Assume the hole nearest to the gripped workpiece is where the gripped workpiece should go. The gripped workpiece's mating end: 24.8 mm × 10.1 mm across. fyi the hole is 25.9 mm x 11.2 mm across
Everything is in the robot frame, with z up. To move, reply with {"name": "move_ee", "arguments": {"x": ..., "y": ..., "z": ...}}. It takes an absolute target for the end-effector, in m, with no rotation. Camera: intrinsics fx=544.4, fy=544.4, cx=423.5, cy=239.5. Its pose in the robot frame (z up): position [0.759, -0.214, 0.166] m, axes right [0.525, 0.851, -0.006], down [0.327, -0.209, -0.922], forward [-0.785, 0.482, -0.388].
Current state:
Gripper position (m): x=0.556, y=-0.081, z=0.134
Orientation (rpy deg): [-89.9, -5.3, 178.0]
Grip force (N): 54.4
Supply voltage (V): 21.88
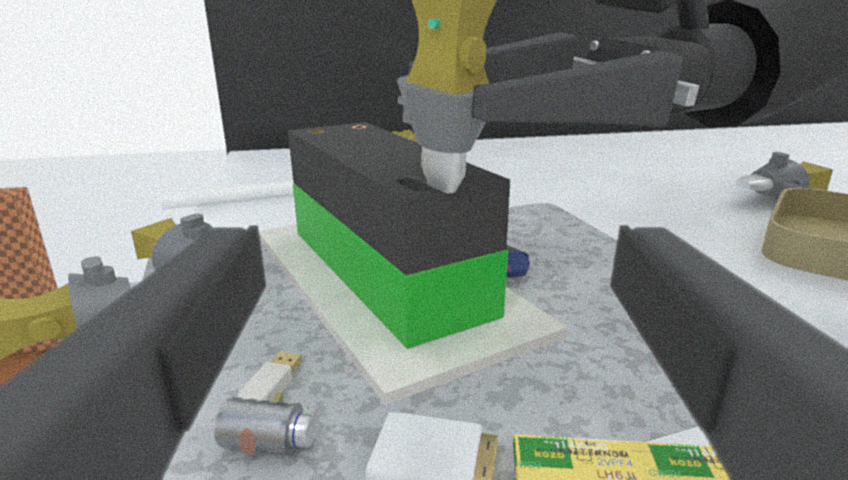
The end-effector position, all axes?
x=0.556, y=-0.081, z=0.134
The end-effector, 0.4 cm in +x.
{"name": "move_ee", "arguments": {"x": 0.560, "y": -0.081, "z": 0.134}}
